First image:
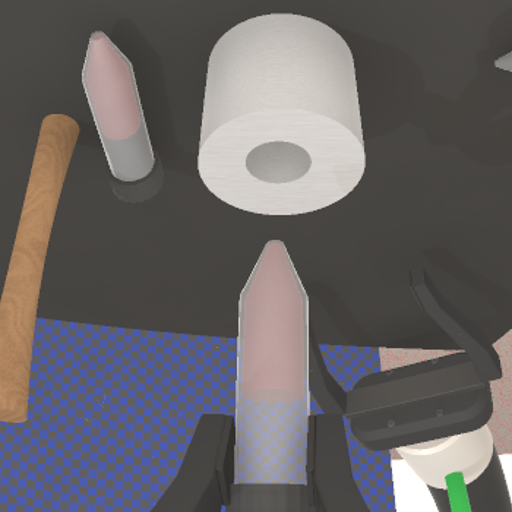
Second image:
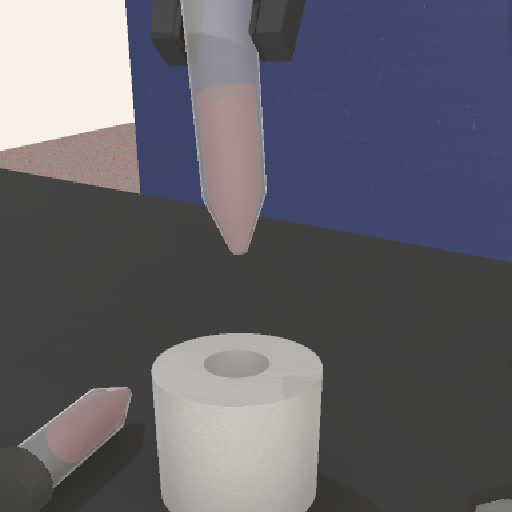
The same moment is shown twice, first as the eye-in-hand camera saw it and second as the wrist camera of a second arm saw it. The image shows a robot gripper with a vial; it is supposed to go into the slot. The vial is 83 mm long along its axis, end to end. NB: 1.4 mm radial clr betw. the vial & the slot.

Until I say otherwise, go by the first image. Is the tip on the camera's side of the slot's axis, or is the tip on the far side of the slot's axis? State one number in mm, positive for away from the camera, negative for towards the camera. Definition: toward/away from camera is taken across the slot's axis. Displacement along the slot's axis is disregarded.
-6
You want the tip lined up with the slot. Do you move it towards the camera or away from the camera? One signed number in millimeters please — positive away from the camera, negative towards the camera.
6
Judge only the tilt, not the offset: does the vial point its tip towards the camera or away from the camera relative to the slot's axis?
Towards
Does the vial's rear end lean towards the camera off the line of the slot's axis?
No
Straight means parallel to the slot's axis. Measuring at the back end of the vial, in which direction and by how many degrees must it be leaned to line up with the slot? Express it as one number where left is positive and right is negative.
-2.2°
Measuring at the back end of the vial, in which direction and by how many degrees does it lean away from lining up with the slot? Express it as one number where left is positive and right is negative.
+2.2°
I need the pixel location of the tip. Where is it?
(275, 243)
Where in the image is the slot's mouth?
(278, 163)
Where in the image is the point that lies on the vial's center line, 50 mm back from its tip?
(272, 411)
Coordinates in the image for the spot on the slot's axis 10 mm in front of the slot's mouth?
(278, 186)
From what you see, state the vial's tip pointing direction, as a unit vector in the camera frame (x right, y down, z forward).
[-0.03, -0.87, 0.50]
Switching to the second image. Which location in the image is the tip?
(239, 251)
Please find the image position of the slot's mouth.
(236, 363)
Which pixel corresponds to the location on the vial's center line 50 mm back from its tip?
(224, 73)
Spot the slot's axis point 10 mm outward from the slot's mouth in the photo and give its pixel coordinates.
(236, 335)
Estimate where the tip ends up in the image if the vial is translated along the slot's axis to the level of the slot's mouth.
(240, 356)
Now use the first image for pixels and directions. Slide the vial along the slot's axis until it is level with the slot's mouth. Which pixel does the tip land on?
(274, 152)
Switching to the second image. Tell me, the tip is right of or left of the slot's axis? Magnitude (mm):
Right, 1 mm
